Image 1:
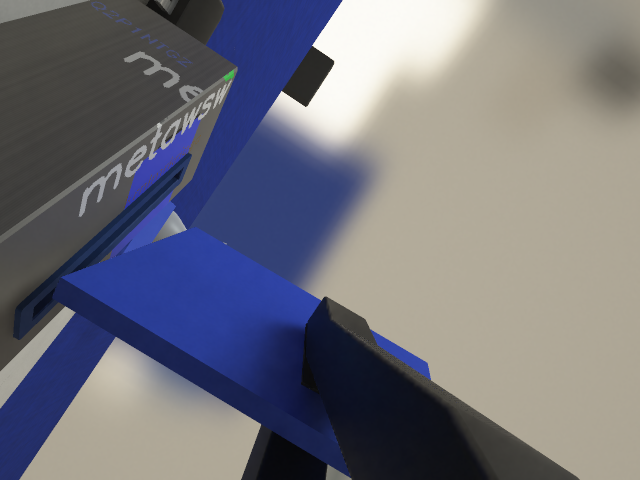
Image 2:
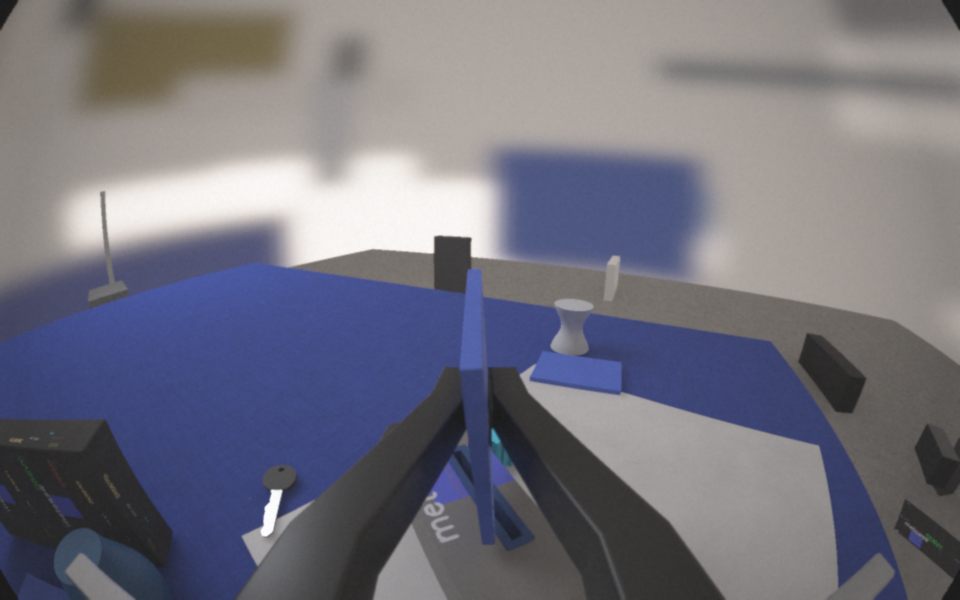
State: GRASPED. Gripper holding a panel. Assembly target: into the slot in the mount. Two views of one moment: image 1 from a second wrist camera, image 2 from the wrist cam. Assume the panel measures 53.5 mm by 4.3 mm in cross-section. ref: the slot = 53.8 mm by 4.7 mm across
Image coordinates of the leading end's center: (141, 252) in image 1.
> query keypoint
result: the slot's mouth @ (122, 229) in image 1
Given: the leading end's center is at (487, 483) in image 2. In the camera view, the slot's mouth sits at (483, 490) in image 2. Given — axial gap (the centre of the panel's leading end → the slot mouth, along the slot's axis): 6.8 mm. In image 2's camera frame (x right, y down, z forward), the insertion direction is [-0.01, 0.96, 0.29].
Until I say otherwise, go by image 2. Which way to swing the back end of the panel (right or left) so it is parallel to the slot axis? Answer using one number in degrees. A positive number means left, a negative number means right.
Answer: -3.7

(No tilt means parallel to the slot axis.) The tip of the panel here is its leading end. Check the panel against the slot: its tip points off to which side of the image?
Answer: Right

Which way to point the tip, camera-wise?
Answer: Toward the camera.

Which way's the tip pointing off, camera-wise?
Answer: Away from the camera.

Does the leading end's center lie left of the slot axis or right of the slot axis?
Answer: Right

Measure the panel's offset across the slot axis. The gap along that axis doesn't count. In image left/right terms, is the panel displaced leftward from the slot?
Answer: No

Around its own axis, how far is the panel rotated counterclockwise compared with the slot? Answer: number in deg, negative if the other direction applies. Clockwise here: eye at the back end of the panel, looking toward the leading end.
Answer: -26.1

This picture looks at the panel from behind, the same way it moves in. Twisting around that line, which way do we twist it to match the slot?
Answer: Counterclockwise.

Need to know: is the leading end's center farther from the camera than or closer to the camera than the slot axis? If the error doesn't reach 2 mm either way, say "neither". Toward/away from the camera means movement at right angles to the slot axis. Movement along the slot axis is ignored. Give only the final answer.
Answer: Closer

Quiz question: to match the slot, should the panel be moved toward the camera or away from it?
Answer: Away from it

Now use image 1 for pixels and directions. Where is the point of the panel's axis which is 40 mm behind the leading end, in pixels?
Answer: (292, 342)

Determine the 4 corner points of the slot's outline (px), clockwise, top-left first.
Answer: (35, 306), (183, 168), (178, 179), (33, 319)

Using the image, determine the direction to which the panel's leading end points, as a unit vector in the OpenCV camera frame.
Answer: [-0.86, -0.50, 0.04]

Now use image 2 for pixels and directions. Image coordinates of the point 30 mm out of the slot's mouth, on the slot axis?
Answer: (484, 435)

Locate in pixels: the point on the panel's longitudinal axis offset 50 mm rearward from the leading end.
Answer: (479, 387)

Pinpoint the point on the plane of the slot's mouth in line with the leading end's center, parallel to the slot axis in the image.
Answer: (486, 495)

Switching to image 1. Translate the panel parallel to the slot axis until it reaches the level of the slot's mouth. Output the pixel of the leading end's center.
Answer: (114, 237)

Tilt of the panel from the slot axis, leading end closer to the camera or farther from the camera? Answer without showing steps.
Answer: Farther

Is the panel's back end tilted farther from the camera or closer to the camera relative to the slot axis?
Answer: Closer

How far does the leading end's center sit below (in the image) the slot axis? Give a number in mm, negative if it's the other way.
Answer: +2.4
